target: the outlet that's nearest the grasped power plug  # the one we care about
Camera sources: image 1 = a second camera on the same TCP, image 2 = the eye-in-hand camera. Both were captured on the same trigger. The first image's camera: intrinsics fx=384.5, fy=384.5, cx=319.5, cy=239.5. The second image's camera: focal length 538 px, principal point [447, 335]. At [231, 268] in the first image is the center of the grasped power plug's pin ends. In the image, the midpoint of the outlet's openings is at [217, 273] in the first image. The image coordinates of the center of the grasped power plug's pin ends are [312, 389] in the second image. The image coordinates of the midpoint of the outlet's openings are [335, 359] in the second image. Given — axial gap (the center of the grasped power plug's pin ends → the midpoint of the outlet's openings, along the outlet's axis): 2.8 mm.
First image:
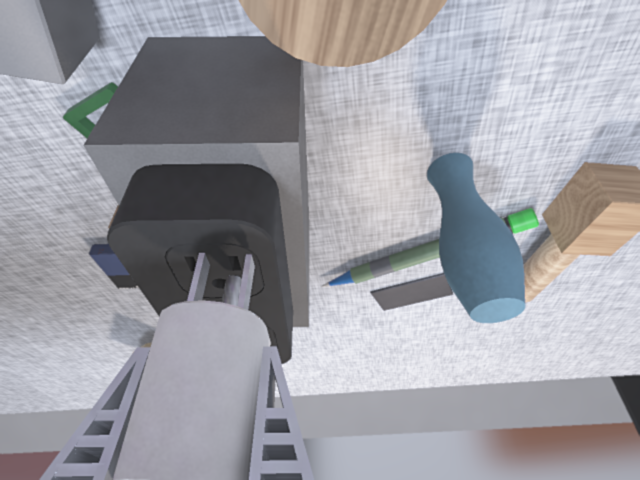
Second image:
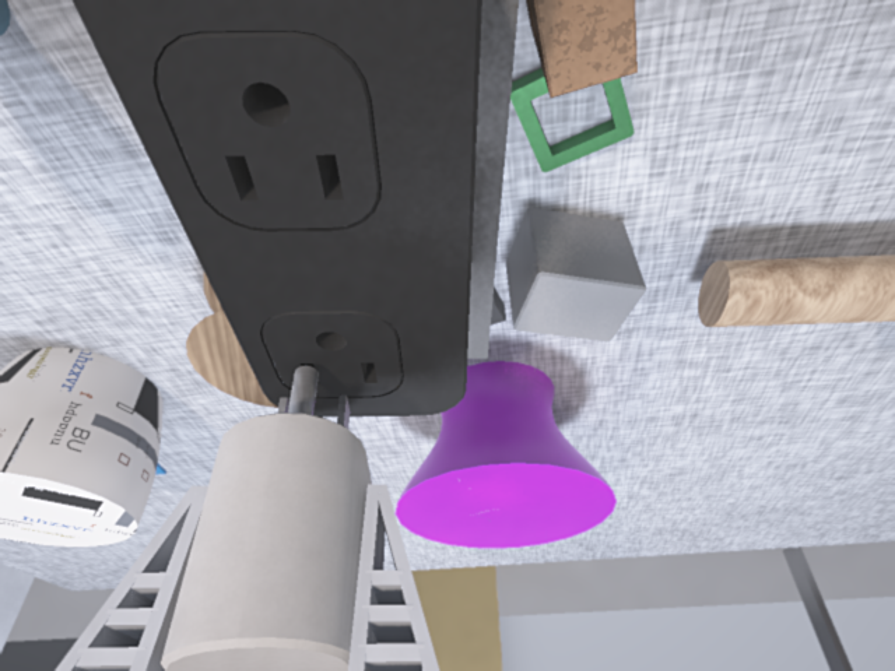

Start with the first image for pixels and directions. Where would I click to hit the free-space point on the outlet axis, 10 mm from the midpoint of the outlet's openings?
[212, 302]
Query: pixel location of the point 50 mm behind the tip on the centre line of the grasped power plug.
[193, 469]
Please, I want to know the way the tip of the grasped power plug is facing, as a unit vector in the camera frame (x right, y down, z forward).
[0.03, -0.82, 0.57]
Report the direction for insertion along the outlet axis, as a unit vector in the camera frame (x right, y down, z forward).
[-0.01, -0.78, 0.63]
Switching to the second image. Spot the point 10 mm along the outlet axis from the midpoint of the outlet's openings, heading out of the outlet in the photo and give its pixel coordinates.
[329, 400]
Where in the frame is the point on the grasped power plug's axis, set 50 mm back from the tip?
[274, 652]
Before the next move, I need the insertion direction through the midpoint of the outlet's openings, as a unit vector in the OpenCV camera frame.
[-0.01, -0.77, 0.64]
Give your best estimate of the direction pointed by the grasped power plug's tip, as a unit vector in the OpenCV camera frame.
[-0.06, -0.72, 0.69]
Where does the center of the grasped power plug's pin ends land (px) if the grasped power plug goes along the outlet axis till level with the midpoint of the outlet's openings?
[314, 378]
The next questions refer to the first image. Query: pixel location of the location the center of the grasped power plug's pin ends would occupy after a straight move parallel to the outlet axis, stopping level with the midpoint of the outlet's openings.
[232, 260]
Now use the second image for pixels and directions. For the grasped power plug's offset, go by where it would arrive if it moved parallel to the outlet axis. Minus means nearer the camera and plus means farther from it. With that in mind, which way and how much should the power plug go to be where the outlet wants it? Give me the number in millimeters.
-8.1 mm
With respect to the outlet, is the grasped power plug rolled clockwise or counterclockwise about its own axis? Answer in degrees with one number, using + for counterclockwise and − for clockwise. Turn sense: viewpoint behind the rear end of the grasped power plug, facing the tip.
-1
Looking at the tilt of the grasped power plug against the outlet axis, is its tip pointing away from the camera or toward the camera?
away
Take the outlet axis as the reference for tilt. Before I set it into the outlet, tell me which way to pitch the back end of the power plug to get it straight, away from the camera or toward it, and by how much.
Away from the camera by 5°
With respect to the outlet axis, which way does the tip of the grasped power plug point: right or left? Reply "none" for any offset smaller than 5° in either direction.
none
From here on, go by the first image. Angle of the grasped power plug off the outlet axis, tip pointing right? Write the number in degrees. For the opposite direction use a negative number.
1
